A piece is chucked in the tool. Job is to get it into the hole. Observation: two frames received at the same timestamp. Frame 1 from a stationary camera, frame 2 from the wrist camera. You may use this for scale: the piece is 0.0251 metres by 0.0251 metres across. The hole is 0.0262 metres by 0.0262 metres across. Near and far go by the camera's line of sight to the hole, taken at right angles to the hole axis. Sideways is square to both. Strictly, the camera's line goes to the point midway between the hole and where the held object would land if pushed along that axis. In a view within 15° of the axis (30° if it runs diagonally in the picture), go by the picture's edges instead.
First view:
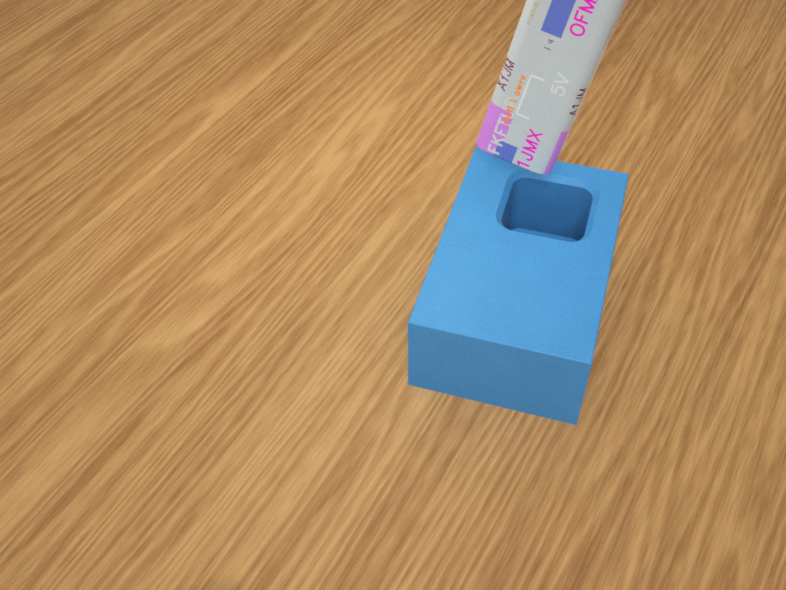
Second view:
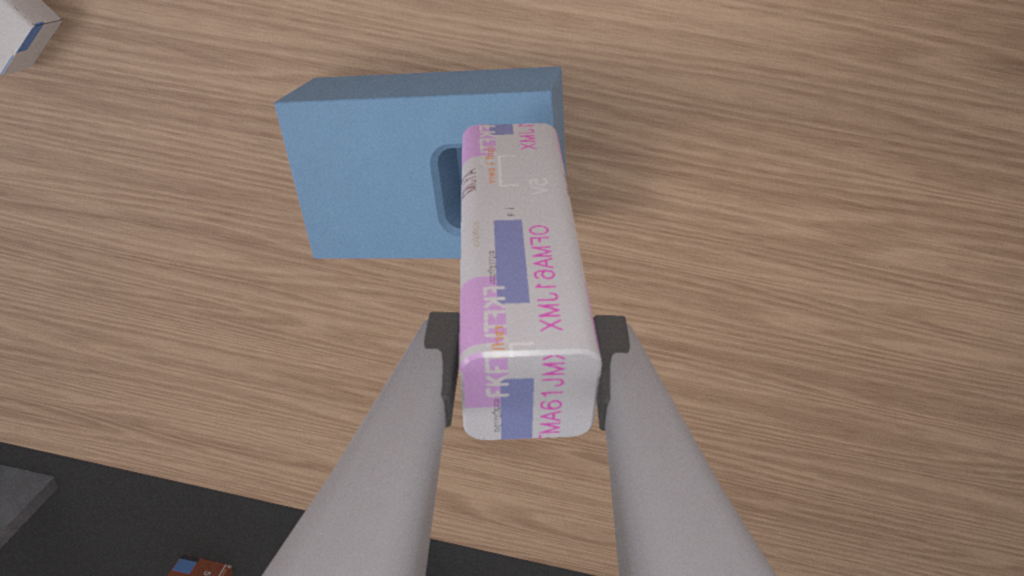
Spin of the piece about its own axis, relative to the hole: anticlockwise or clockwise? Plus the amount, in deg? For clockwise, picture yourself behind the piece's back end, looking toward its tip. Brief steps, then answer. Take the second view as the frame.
Across its tip, its midline runs from (466, 165) to (553, 163)
Matched to the hole, that would run from (466, 169) to (553, 159)
So it's rolled about 5° clockwise
=> 5° clockwise
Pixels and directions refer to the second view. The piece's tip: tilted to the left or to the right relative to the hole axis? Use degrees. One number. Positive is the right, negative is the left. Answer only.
-15
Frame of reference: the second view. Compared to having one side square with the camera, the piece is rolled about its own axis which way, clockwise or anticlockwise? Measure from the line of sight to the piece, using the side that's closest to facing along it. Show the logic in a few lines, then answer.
Across its tip, its midline runs from (466, 165) to (553, 163)
Square to the camera, that would run from (466, 168) to (553, 160)
So it's rolled about 4° clockwise
=> clockwise
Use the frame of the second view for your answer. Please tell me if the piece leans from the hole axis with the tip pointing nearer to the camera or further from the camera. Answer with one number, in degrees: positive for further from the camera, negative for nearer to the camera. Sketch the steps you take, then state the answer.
Tip at (510, 164)
50 mm back along its center line: (520, 288)
If it were straight, that would be at (472, 249)
The difference has a component of 19.4 px further from the camera
At about 4.05 px/mm, that's 19.4 / 4.05 = 4.8 mm
Its back end leans asin(4.8 / 50) = 6° that way, so its tip points nearer to the camera
=> -6
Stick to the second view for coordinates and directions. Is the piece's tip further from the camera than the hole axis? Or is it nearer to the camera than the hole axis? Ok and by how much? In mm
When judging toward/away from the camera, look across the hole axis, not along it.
16.5 mm nearer
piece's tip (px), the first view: (519, 146)
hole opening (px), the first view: (548, 204)
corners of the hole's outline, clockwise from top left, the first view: (515, 171), (595, 185), (583, 240), (498, 223)
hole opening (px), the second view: (482, 191)
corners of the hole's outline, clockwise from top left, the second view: (433, 150), (522, 148), (528, 231), (445, 231)
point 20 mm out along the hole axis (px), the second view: (468, 220)
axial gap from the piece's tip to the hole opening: 11.7 mm
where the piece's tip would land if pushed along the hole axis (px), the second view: (516, 150)
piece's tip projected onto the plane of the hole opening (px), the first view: (516, 174)
